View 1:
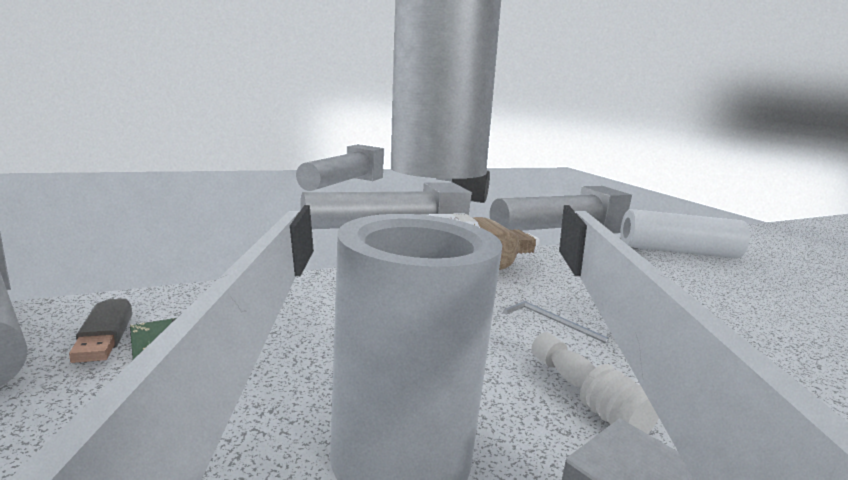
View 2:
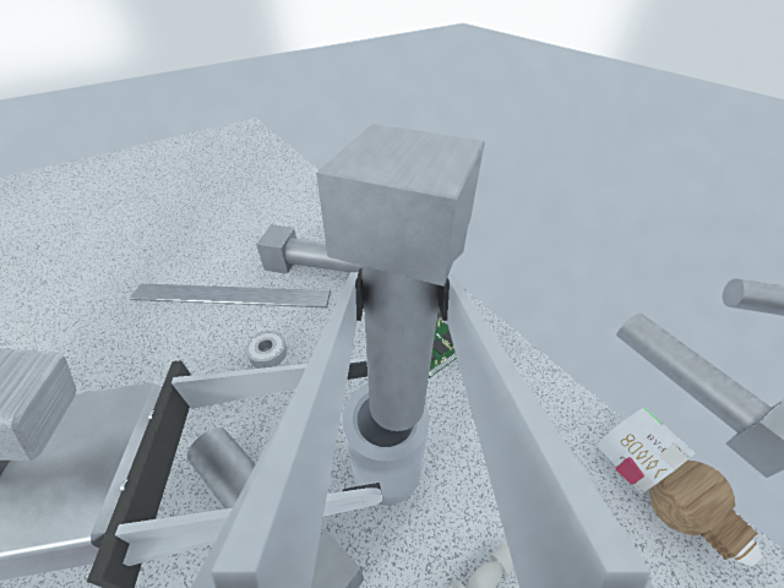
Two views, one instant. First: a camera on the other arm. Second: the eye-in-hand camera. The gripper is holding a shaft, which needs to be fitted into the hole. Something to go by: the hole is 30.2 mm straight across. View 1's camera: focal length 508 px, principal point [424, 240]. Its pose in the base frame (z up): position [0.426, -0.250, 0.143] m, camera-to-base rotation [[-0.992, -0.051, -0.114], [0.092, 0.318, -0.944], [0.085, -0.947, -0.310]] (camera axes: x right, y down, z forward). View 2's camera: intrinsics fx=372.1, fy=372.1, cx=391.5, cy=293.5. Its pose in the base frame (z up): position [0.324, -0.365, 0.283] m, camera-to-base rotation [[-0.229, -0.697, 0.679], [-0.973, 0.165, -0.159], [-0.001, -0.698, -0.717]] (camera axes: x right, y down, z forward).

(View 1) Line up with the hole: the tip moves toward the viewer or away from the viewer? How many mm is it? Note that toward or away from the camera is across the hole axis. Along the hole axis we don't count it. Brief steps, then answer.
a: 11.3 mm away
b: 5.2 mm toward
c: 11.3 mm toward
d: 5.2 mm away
View 1: tip at [438, 169], hole at [420, 236]
View 2: tip at [396, 404], hole at [385, 416]
Let g be the gap along the axis, d the offset away from view 1's camera, and s the offset to the right in view 1
s ≈ 3.3 mm
In view 1 it looks 18.5 mm out along the axis: 0.95 g + 0.3 d = 18.5
In view 2 it looks 5.4 mm across the axis (right is positive): 1.0 d + 0.07 s = 5.4
Solving: g = 17.8 mm, d = 5.2 mm
Answer: b
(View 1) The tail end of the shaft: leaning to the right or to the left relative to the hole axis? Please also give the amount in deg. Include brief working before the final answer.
Tip at [438, 169]
30 mm back along its center line: [445, 52]
If it were straight, that would be at [449, 53]
The difference has a component of 4.3 px to the left
At about 3.92 px/mm, that's 4.3 / 3.92 = 1.1 mm
Its tail end leans asin(1.1 / 30) = 2° that way, so its tip points to the right
Answer: Left, 2°
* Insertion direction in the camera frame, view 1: [-0.08, 0.95, 0.31]
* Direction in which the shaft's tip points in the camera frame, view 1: [-0.05, 0.95, 0.29]
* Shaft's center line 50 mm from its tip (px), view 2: [399, 337]
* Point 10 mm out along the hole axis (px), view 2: [385, 407]
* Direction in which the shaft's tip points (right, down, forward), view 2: [-0.01, 0.72, 0.69]
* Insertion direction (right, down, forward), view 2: [0.00, 0.70, 0.72]
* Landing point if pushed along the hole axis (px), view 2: [396, 421]
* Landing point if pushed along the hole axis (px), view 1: [432, 231]
